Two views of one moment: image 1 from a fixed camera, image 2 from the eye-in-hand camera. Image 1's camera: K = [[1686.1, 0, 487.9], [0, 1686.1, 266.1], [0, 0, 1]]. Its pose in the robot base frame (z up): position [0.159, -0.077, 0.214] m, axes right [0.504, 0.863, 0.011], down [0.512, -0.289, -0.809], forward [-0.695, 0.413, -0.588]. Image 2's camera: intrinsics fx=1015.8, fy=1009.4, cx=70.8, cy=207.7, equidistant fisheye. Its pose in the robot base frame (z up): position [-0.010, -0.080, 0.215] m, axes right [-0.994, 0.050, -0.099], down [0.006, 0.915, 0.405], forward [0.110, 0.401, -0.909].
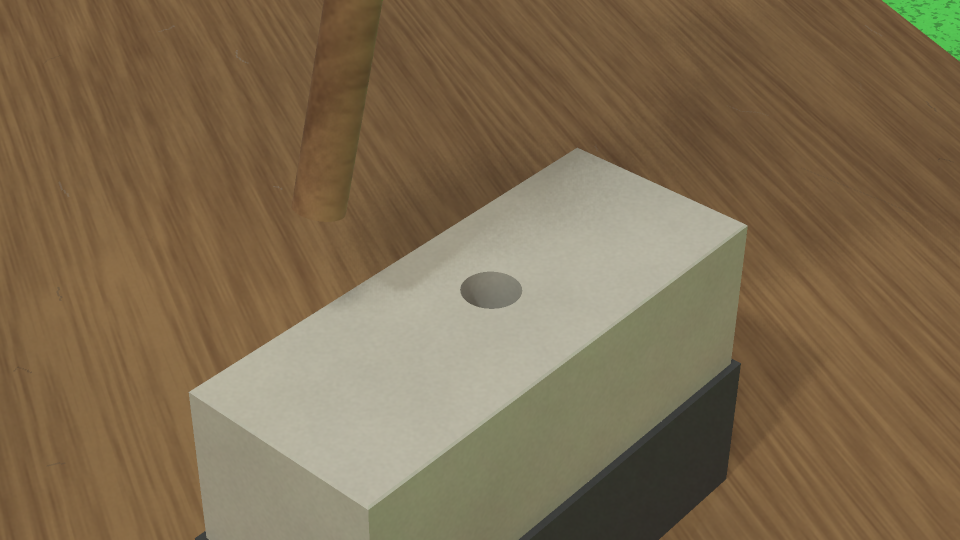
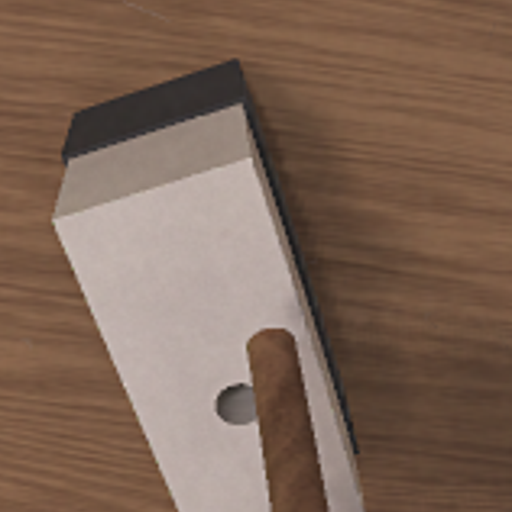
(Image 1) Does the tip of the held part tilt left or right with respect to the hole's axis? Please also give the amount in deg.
left, 11°
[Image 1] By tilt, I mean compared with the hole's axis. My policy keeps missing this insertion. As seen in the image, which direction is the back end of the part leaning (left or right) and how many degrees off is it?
Right, 11 degrees
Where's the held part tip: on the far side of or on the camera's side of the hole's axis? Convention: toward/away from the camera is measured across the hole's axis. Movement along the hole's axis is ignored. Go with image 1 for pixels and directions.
camera's side
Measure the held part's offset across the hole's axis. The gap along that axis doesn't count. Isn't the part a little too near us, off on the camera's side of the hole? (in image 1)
Yes
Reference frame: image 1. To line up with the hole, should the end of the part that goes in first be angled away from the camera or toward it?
away
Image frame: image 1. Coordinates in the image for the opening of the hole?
(491, 289)
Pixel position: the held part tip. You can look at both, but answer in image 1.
(318, 209)
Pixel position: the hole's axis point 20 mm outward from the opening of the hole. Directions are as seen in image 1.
(492, 181)
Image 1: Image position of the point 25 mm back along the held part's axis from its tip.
(346, 43)
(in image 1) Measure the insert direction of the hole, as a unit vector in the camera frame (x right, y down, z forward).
[-0.01, 0.81, 0.59]
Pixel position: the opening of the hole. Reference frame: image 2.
(240, 404)
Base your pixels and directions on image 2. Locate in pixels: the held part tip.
(271, 345)
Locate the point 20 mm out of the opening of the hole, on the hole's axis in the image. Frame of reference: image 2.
(245, 470)
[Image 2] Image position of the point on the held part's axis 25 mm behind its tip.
(293, 472)
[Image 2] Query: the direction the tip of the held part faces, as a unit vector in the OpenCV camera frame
[0.01, -0.62, 0.78]
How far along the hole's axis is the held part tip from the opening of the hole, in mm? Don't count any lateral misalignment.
22.2 mm
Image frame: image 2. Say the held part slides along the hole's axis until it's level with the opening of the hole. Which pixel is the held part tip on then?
(261, 279)
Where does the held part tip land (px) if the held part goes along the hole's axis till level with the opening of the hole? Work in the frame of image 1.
(325, 332)
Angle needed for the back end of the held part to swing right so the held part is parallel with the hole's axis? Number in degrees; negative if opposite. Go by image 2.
-2
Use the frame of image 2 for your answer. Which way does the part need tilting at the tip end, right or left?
Right
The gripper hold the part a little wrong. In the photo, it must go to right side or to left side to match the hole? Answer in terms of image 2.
Left side
